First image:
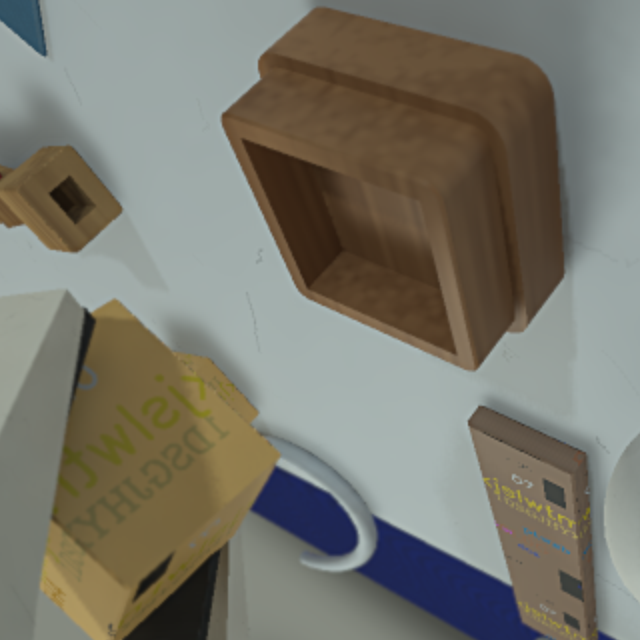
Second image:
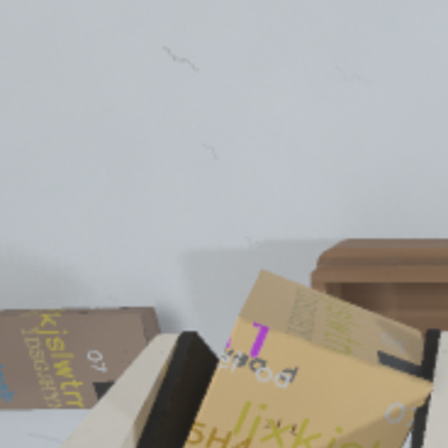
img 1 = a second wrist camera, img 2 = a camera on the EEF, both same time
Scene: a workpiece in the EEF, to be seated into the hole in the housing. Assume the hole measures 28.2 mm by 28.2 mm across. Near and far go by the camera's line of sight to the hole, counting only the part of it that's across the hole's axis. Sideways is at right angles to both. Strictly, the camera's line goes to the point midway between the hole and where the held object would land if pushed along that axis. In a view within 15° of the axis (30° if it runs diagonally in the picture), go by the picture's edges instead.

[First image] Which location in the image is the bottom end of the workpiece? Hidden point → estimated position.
(182, 426)

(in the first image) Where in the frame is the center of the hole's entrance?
(354, 252)

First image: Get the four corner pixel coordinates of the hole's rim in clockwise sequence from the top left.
(240, 137), (419, 201), (457, 355), (307, 289)

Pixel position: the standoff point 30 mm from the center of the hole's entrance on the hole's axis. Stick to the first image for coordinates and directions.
(203, 419)

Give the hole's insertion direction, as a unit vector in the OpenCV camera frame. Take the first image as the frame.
[0.56, -0.74, 0.38]

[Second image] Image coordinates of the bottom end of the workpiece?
(314, 369)

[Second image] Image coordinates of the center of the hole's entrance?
(398, 344)

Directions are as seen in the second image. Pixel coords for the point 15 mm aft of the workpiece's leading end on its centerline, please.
(308, 409)

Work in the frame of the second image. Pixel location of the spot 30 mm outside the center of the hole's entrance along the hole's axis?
(357, 405)

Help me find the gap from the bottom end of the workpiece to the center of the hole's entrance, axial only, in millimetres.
30.5

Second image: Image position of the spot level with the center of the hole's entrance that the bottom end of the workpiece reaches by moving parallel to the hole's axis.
(365, 313)

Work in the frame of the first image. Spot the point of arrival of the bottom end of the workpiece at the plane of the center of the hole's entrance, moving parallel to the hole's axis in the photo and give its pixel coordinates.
(327, 268)

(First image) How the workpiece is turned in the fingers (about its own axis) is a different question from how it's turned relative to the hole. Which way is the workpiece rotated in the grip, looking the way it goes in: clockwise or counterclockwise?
clockwise

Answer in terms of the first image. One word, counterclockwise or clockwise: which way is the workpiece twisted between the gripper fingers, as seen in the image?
clockwise

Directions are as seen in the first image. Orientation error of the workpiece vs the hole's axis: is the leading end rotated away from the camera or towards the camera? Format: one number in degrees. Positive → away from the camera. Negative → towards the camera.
13.9

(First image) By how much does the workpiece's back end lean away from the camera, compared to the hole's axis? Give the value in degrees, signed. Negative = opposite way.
-13.9

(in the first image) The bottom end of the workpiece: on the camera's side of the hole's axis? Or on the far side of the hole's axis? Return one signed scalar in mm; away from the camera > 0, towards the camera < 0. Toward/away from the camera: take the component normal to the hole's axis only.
9.5

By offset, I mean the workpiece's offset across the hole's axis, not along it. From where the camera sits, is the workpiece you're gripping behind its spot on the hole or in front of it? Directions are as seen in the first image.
Behind

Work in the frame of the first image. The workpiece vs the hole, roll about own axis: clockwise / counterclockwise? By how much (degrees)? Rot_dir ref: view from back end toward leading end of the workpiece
29.4° clockwise

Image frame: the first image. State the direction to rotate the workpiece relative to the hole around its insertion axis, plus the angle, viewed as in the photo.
counterclockwise, 29.4°

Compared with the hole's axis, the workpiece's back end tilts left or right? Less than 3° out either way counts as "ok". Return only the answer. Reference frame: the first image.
left

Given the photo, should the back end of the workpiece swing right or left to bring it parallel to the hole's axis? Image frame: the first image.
right

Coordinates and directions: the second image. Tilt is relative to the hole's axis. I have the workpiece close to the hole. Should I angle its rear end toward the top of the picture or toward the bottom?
Top

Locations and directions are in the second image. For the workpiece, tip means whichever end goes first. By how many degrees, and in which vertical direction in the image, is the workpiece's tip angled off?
2.2° up
